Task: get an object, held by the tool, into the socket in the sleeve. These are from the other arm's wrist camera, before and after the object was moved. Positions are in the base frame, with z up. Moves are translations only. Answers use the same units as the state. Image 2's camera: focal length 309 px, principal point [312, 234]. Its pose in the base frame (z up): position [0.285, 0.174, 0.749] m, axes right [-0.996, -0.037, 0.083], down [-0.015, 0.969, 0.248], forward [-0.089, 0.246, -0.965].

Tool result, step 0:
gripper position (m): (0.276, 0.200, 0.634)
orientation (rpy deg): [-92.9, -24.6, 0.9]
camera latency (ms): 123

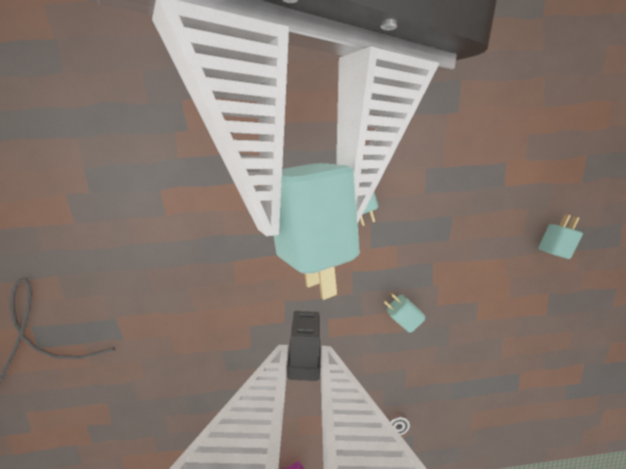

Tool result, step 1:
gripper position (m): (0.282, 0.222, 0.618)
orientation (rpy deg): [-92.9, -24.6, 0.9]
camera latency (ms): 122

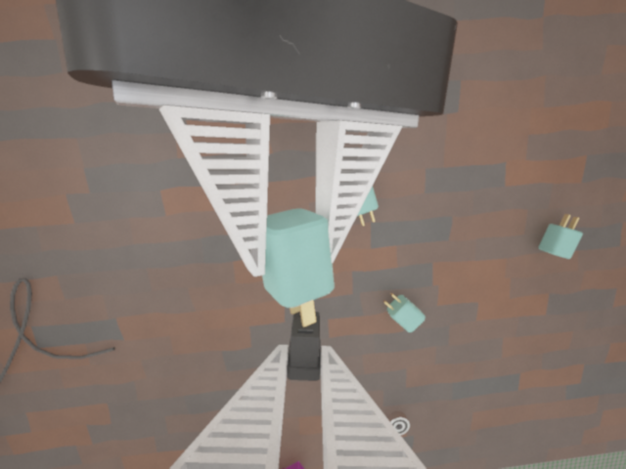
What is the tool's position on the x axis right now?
0.282
